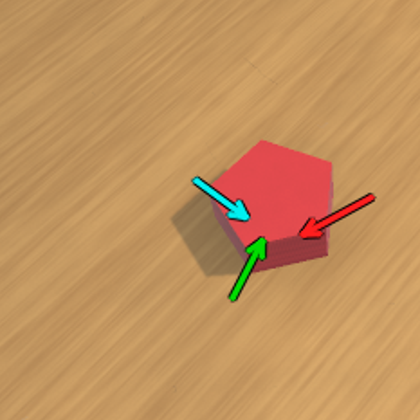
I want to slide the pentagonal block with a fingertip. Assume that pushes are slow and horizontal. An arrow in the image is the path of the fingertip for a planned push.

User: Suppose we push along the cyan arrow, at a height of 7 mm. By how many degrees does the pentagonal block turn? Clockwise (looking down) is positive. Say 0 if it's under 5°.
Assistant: -31
